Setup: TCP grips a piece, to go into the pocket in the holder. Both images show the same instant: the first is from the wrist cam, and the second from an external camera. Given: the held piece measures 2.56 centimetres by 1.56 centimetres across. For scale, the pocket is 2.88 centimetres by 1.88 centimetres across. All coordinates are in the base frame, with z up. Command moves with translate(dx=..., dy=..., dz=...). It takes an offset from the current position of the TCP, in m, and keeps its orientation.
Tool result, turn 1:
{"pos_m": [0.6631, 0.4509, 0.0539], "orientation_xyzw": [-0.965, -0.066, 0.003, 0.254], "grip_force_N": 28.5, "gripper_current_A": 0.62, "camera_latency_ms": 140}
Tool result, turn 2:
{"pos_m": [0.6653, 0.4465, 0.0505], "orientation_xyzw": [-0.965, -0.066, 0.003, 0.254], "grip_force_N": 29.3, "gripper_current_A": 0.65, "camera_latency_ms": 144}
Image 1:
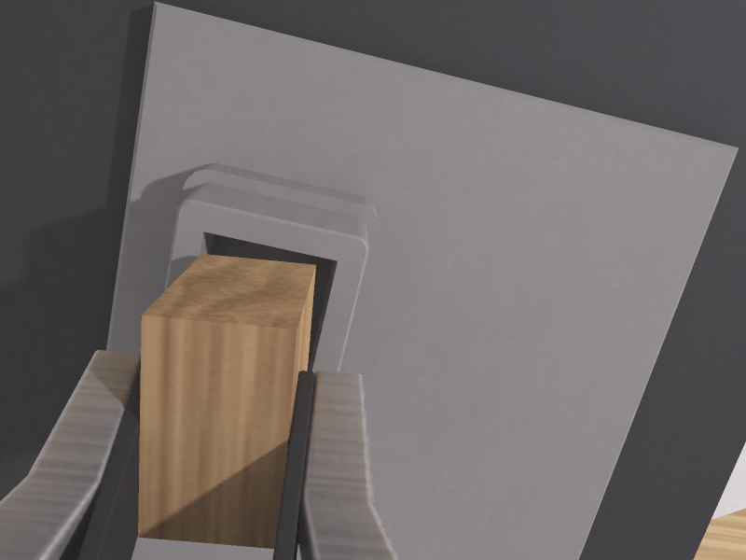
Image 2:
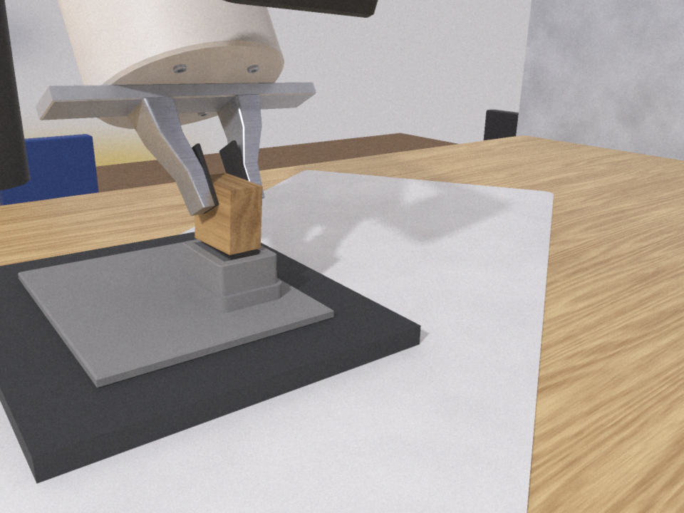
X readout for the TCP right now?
0.6653 m
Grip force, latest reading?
29.3 N
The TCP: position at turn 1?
[0.6631, 0.4509, 0.0539]
